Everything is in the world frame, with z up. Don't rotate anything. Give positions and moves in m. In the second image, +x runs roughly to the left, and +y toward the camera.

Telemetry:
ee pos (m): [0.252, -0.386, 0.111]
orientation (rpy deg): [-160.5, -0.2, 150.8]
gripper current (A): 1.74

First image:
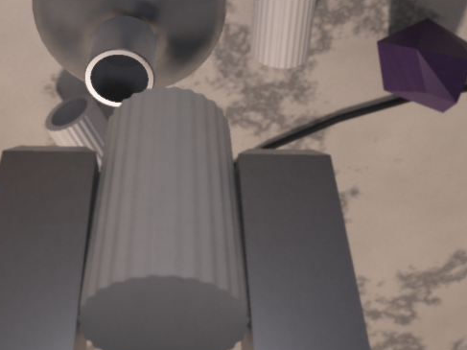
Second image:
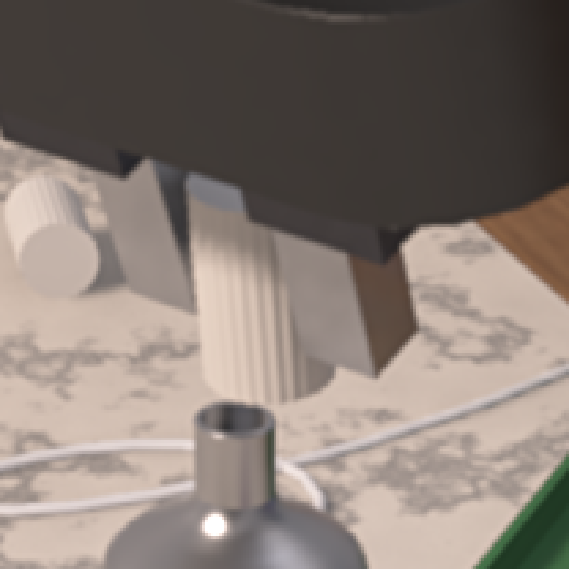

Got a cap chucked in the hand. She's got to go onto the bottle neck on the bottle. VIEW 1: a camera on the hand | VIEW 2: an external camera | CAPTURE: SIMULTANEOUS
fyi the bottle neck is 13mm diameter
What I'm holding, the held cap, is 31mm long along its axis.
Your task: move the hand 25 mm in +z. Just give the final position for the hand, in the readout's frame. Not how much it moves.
[0.252, -0.386, 0.136]

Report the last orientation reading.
[-160.5, -0.2, 150.8]

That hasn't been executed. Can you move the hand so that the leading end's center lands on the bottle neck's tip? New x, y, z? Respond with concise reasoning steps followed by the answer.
Now at [0.252, -0.386, 0.111]
Move by [0.007, -0.007, -0.012]
x: 0.252 + 0.007 = 0.259
y: -0.386 - 0.007 = -0.393
z: 0.111 - 0.012 = 0.099
Answer: [0.259, -0.393, 0.099]
